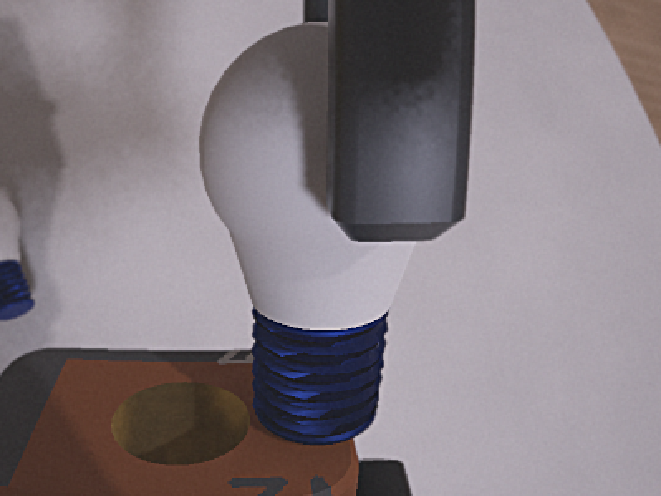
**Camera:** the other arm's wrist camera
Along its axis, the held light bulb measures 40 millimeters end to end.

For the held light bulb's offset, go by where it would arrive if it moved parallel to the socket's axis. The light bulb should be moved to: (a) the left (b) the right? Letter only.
a
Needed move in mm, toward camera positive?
1.0 mm
